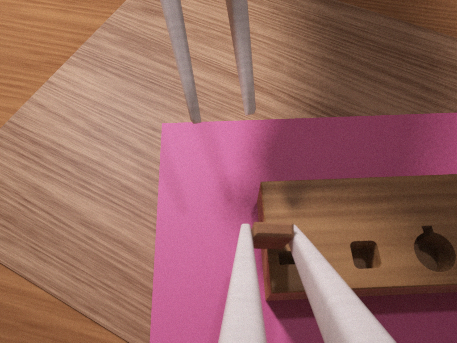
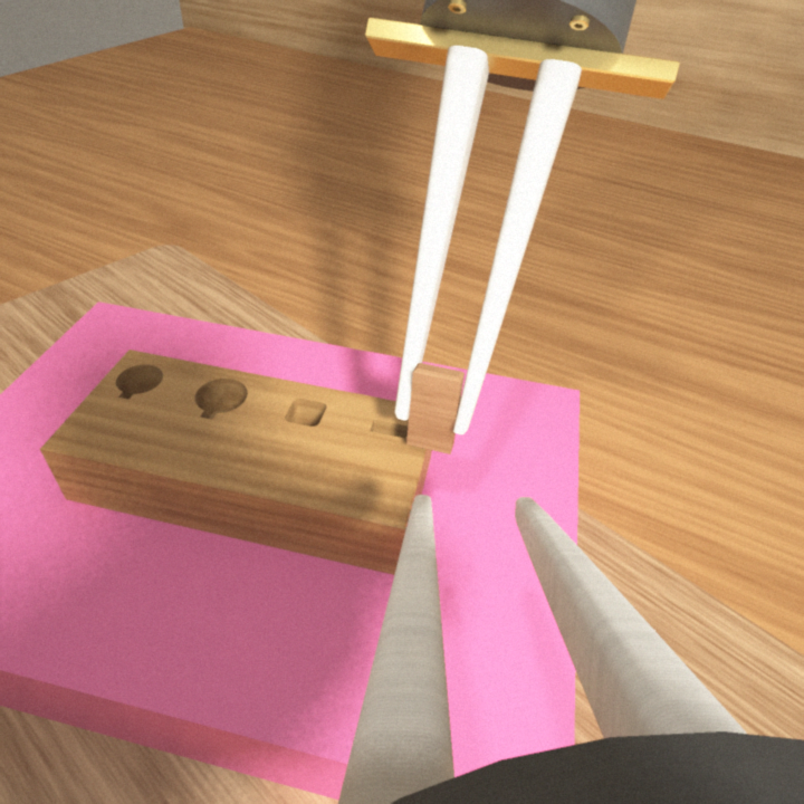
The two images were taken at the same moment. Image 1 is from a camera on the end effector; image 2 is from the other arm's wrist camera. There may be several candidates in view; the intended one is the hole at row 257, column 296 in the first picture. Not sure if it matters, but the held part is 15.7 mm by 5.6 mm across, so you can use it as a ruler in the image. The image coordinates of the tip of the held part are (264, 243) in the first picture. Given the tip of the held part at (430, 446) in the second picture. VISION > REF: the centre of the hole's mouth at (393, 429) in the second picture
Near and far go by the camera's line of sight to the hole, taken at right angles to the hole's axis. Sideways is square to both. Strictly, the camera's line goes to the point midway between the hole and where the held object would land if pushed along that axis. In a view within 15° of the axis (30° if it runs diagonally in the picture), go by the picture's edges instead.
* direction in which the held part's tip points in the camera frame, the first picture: [-0.02, 0.37, 0.93]
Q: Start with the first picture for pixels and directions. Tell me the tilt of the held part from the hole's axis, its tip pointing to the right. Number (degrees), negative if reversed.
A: -4
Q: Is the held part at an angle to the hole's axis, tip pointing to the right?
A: no
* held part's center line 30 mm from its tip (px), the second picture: (438, 376)
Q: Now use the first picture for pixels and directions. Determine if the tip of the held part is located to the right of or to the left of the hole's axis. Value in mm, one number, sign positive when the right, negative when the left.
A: -16
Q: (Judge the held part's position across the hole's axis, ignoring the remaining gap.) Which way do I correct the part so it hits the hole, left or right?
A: right
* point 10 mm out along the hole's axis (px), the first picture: (299, 252)
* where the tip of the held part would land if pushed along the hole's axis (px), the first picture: (264, 244)
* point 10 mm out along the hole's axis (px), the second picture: (395, 409)
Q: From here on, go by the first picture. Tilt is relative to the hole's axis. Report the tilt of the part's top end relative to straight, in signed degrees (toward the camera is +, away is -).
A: +4°
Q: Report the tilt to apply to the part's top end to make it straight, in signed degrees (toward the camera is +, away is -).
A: -4°
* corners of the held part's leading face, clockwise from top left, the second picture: (412, 439), (449, 447), (447, 454), (410, 445)
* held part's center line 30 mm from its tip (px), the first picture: (273, 230)
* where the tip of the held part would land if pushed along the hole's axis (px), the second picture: (429, 451)
